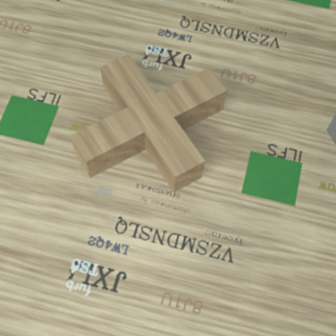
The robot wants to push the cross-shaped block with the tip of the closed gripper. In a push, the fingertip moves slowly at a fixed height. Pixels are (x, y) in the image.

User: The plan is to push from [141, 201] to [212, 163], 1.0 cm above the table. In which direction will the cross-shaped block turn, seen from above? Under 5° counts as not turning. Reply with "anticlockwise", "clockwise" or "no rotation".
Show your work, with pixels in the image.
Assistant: In the image, it goes mostly right.
The center of mass is at [150, 121].
The push's line passes below the center of mass.
Pushing right, below the center of mass, turns it counterclockwise.
Answer: anticlockwise
